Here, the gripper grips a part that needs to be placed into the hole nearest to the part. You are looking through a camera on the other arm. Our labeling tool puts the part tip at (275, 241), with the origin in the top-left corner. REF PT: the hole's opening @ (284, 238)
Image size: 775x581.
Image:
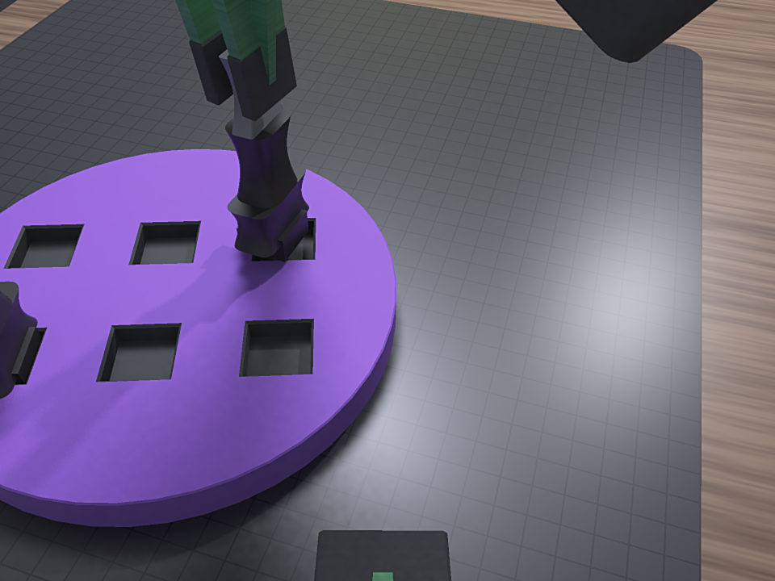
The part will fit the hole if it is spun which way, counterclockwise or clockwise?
counterclockwise

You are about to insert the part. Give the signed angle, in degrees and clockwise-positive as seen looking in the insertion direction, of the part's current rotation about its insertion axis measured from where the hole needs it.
+25°

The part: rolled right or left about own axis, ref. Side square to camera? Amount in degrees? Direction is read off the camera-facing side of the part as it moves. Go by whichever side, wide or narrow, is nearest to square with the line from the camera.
left, 33°
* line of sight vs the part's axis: 49°
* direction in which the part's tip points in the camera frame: [-0.01, 0.70, 0.71]
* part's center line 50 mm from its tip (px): (259, 127)

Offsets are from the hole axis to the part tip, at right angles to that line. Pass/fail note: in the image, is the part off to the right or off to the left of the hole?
Off to the left

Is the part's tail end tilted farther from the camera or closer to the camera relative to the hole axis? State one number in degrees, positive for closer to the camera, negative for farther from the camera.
-2

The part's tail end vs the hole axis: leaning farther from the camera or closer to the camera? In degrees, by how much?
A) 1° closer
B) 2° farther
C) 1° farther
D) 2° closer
B

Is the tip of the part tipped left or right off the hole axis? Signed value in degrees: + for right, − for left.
0

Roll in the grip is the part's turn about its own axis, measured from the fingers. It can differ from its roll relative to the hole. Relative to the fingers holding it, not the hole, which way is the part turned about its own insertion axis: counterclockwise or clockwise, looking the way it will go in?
Counterclockwise

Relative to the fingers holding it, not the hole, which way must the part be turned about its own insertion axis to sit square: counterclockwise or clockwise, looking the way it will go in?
Clockwise
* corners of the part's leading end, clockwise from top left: (265, 221), (307, 232), (284, 262), (241, 249)

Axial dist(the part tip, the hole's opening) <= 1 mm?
yes
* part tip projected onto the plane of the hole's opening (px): (275, 242)
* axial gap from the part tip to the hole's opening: 0.5 mm

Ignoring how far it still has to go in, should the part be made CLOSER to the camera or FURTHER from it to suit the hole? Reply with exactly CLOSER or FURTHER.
FURTHER
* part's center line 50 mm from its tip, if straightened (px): (259, 129)
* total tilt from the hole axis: 2°
